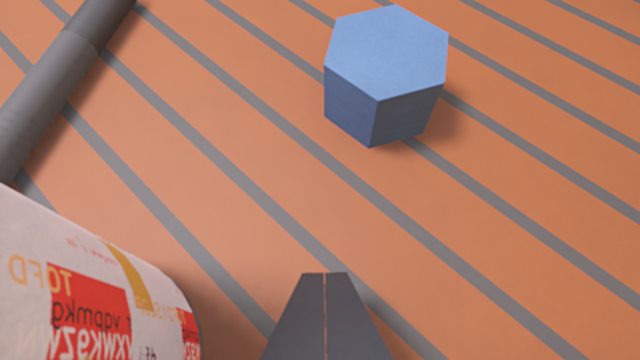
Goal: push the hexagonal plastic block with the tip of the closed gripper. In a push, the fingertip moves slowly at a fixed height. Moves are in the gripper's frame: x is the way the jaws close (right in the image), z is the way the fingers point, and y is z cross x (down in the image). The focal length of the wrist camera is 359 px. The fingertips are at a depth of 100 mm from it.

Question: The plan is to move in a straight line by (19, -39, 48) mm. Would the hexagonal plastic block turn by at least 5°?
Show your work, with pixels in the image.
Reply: The push goes from (324, 279) to (374, 101).
In the image, it goes mostly up.
The center of mass is at (381, 78). Projected to the push's height, it's at (384, 66).
The push's line passes through the center of mass.
Pushing up, through the center of mass, slides it with almost no turn.
Answer: No.
